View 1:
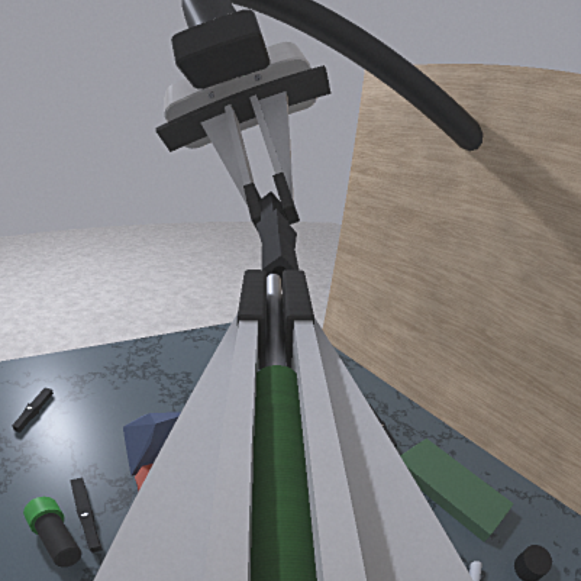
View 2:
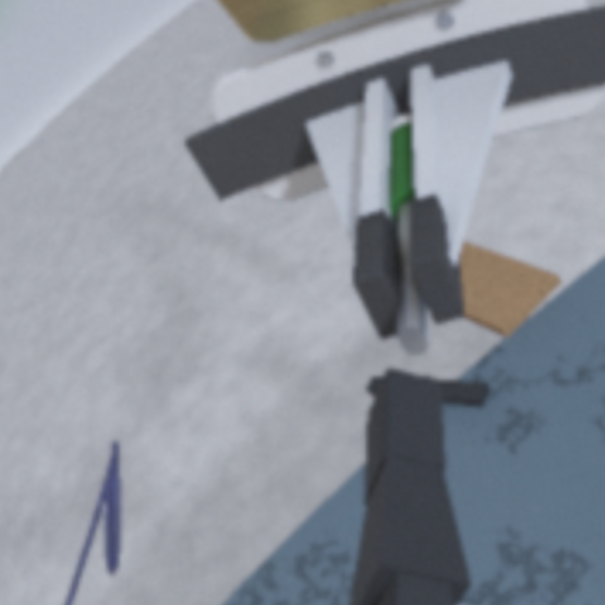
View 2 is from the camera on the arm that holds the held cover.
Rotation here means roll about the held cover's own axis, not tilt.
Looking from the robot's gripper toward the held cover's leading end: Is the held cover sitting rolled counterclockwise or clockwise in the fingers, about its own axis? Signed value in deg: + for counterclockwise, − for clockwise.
-19

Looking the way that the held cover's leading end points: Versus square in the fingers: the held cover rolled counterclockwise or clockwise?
Clockwise
